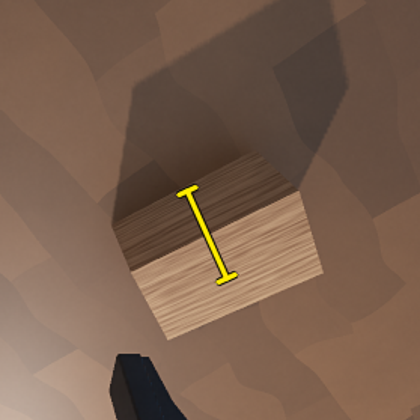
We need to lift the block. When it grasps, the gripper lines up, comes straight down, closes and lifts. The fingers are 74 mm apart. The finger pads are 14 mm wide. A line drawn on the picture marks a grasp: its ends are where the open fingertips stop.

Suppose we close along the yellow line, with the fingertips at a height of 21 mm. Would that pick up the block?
Yes
